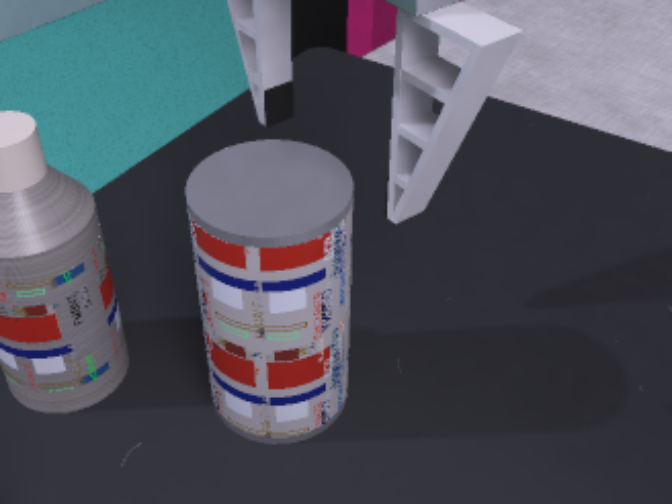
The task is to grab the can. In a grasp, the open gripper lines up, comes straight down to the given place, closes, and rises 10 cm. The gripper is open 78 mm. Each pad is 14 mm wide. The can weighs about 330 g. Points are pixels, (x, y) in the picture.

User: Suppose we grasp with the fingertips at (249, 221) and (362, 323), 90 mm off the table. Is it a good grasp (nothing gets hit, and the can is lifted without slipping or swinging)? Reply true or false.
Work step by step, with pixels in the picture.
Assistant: Way in: a finger hits the can at (230, 166).
Answer: false
